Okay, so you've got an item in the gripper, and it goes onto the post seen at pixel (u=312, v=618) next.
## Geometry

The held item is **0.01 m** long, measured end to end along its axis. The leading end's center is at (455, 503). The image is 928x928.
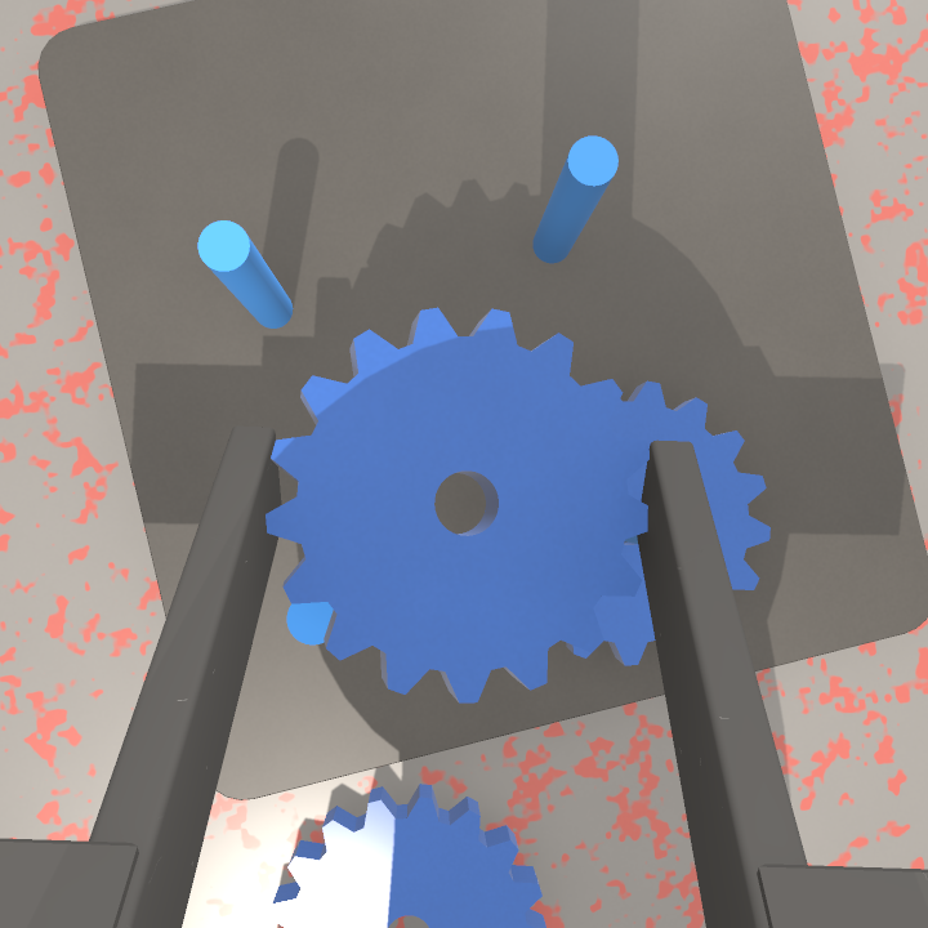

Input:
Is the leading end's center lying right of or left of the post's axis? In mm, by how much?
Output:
20.2 mm right
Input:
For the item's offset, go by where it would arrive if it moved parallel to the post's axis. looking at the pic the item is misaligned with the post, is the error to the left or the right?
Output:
to the right
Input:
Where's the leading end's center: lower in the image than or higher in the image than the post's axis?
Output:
Higher
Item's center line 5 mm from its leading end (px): (461, 503)
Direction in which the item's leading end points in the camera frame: [-0.16, 0.04, 0.99]
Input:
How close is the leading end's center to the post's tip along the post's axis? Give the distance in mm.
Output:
Unclear from nearly end-on: roughly 0 to 12 mm. A side view would help.
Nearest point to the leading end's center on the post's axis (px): (310, 621)
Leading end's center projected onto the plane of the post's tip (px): (455, 503)
